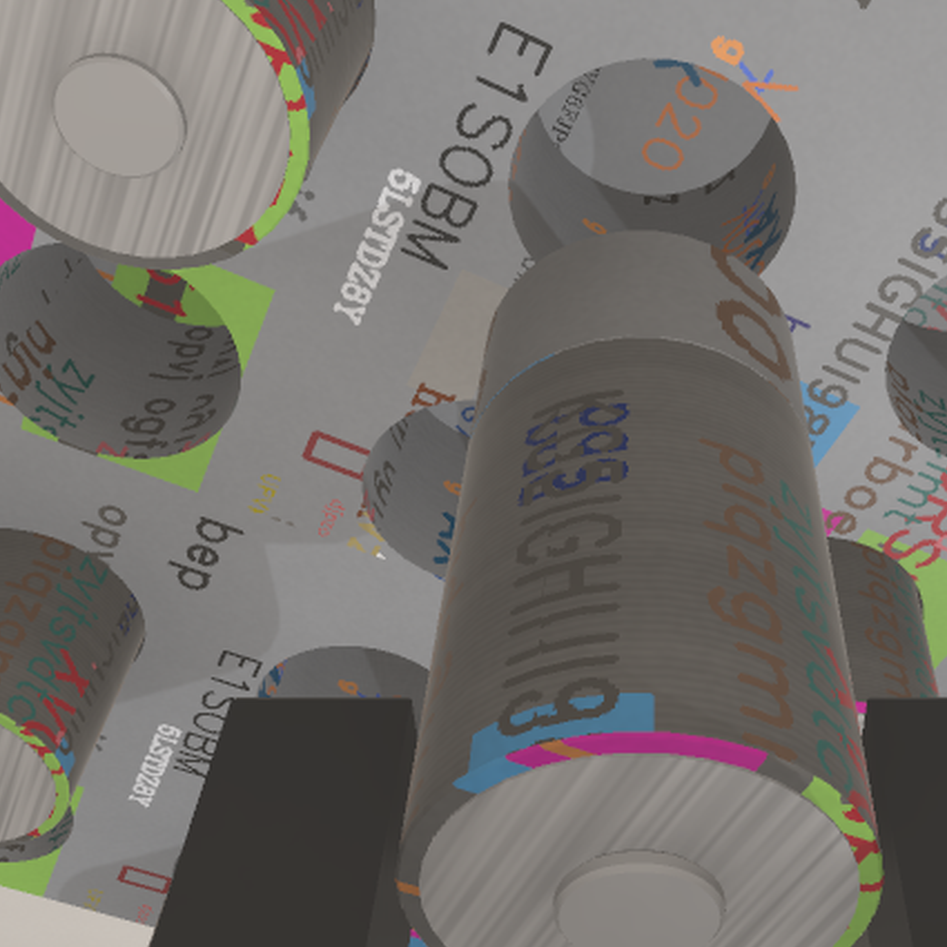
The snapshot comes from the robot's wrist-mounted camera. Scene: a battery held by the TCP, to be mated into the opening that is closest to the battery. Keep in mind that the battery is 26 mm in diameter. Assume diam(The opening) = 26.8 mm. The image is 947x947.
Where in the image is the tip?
[639, 363]
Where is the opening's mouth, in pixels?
[651, 196]
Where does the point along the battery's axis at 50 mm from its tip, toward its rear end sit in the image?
[639, 897]
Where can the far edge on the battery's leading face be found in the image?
[635, 482]
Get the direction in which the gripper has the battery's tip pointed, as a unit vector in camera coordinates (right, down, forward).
[0.00, -0.59, 0.81]
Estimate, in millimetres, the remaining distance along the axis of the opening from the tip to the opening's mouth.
18.4 mm
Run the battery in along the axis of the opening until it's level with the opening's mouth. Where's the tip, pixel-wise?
[643, 255]
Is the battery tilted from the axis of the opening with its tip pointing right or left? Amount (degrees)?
left, 1 deg
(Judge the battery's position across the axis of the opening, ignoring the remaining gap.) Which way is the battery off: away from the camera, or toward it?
away
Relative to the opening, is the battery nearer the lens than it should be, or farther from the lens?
Farther
